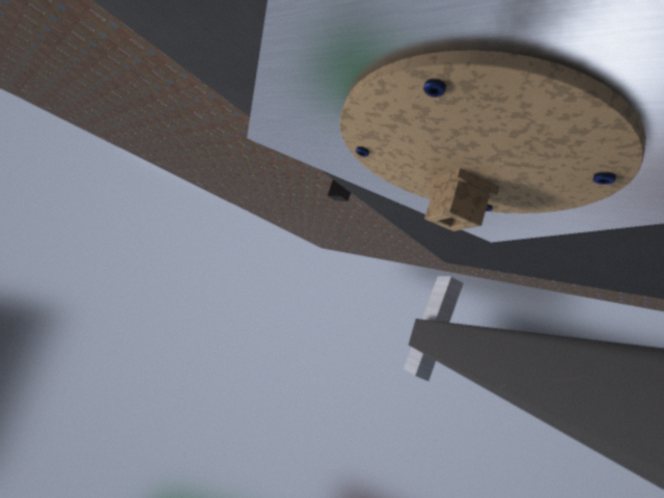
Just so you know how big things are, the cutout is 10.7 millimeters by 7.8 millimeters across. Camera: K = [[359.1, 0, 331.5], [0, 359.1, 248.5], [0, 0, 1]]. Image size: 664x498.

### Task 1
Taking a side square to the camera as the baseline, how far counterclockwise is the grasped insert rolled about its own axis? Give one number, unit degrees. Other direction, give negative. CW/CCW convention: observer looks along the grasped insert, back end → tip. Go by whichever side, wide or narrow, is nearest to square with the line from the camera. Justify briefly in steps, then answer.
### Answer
Across its tip, its midline runs from [444, 276] to [456, 282]
Square to the camera, that would run from [442, 276] to [458, 282]
So it's rolled about 33° clockwise
=> -33
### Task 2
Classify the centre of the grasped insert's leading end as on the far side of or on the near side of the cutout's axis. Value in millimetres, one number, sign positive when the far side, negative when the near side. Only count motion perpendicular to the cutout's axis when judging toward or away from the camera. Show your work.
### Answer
Tip at [450, 279], cutout at [451, 222]
Gap along the axis ≈ 24.7 mm
Pushed straight in, it lands at [465, 224]
Its miss has a component of 1.5 px to the near side
Scale that way ≈ 0.72 px/mm
Offset = 1.5 / 0.72 = 2.1 mm
=> -2.1
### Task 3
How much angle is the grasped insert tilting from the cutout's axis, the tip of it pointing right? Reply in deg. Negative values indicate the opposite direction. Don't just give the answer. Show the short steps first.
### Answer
Tip at [450, 279]
30 mm back along its center line: [425, 348]
If it were straight, that would be at [431, 350]
The difference has a component of 6.1 px left
At about 2.63 px/mm, that's 6.1 / 2.63 = 2.3 mm
Its back end leans asin(2.3 / 30) = 4° that way, so its tip points right
=> +4
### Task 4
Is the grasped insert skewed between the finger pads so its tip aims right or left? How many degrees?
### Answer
5° right
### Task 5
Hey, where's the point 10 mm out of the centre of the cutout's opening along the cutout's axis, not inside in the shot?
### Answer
[445, 244]
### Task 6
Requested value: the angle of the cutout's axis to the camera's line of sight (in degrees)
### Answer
72
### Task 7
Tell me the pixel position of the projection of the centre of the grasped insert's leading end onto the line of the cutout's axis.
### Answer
[436, 276]
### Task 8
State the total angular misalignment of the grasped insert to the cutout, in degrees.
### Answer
5
